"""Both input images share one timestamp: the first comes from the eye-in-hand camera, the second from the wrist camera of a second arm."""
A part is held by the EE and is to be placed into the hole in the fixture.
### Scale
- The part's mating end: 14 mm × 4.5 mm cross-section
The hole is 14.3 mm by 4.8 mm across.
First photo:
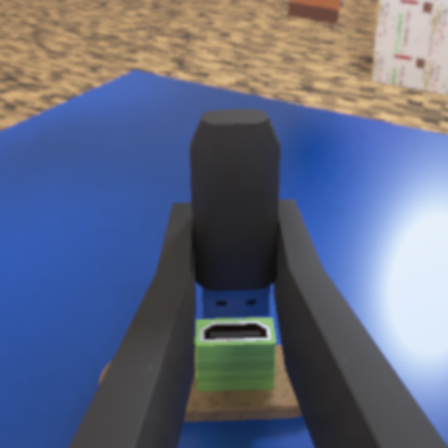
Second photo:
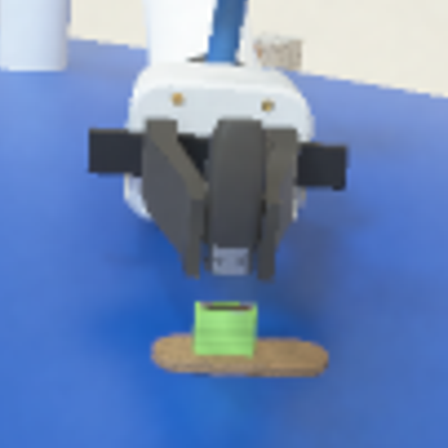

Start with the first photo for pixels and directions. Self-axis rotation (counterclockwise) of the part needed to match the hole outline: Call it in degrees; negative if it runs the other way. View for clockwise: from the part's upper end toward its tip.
0
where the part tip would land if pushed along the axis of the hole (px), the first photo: [235, 345]
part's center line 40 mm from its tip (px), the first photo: [234, 143]
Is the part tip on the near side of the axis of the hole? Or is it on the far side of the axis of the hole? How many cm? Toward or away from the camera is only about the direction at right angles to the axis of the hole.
near side, 0.43 cm
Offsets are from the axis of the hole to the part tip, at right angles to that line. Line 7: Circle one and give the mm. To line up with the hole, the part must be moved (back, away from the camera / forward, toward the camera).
Back, away from the camera, 4.3 mm
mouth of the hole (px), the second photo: [226, 307]
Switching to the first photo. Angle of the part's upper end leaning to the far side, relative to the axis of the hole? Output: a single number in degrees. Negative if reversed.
-1
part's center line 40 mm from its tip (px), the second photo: [239, 139]
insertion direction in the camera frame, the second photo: [-0.08, 0.96, 0.28]
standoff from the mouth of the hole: 0.93 cm
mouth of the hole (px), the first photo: [235, 331]
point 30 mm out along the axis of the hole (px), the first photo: [235, 217]
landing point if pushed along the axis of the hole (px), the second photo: [225, 301]
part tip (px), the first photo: [235, 311]
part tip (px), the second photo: [228, 272]
